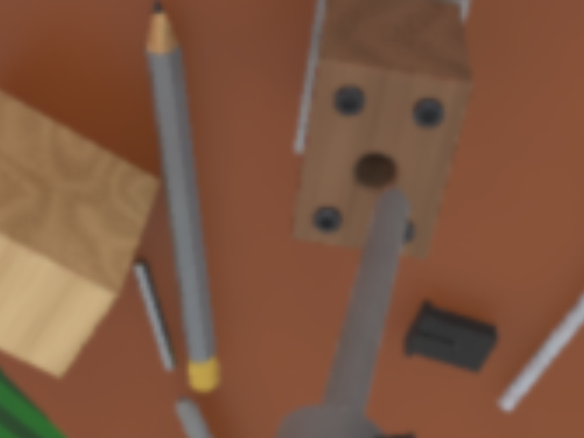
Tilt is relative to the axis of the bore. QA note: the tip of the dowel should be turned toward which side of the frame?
Left
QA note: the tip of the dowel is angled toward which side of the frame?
Right
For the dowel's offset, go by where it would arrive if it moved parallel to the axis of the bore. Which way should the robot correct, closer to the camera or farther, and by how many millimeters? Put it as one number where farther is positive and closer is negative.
-3.3 mm
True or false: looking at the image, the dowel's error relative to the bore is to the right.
True
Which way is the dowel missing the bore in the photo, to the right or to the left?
It's missing it to the right.
